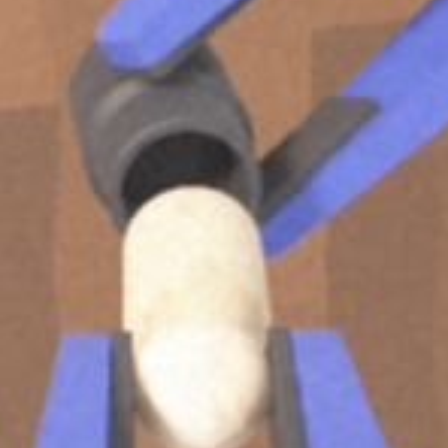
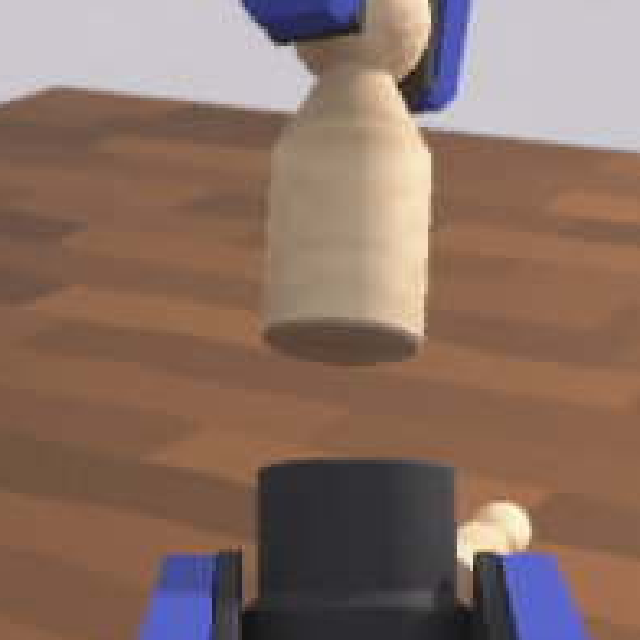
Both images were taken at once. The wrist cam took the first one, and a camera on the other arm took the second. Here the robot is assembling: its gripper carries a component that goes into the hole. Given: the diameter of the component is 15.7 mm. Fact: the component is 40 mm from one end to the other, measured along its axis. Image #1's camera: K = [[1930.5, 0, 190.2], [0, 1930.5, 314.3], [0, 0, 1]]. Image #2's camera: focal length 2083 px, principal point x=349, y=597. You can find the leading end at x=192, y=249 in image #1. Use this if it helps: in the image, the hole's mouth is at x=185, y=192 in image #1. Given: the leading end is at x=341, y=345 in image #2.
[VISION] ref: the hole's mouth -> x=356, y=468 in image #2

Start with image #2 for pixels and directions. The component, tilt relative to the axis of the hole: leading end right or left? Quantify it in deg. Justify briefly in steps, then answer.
Leading end at x=341, y=345
30 mm back along its center line: x=357, y=52
If it were straight, that would be at x=341, y=39
The difference has a component of 16.9 px right
At about 10.16 px/mm, that's 16.9 / 10.16 = 1.7 mm
Its back end leans asin(1.7 / 30) = 3° that way, so its leading end points left
Answer: Left, 3 degrees
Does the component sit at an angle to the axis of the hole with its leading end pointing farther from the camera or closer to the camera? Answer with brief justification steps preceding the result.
Leading end at x=341, y=345
30 mm back along its center line: x=357, y=52
If it were straight, that would be at x=341, y=39
The difference has a component of 10.4 px farther from the camera
At about 3.1 px/mm, that's 10.4 / 3.1 = 3.4 mm
Its back end leans asin(3.4 / 30) = 7° that way, so its leading end points closer to the camera
Answer: Closer
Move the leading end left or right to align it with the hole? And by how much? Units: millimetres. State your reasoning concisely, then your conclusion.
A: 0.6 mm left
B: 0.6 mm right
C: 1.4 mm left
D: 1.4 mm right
Leading end at x=341, y=345, hole at x=356, y=468
Gap along the axis ≈ 12.2 mm
Pushed straight in, it lands at x=342, y=470
Its miss has a component of 14.3 px left
Scale that way ≈ 10.38 px/mm
Offset = 14.3 / 10.38 = 1.4 mm
Answer: D
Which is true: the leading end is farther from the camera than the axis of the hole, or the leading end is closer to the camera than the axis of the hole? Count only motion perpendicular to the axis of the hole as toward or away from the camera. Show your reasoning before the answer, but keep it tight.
Image #2: leading end at x=341, y=345, hole at x=356, y=468
Image #1: leading end at x=192, y=249, hole at x=185, y=192
Let g be the gap along the axis, d the offset away from image #2's camera, and s the offset to the right in image #2
s ≈ -1.4 mm
In image #2 it looks 11.9 mm out along the axis: 0.99 g - 0.1 d = 11.9
In image #1 it looks -1.7 mm across the axis (right is positive): -0.99 d - 0.14 s = -1.7
Solving: g = 12.2 mm, d = 1.9 mm
Answer: Farther
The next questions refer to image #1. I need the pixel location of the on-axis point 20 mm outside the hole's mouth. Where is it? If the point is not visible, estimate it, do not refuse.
x=212, y=260
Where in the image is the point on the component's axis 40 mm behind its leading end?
x=203, y=419
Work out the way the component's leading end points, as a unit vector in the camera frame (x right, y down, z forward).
[-0.03, -0.44, 0.90]
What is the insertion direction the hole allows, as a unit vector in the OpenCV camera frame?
[-0.15, -0.44, 0.89]
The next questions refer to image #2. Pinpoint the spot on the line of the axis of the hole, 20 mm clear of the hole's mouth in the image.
x=355, y=261
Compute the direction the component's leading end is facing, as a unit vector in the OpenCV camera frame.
[-0.05, 0.99, -0.15]
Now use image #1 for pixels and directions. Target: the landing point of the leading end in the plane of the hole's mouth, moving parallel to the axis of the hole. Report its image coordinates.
x=177, y=208
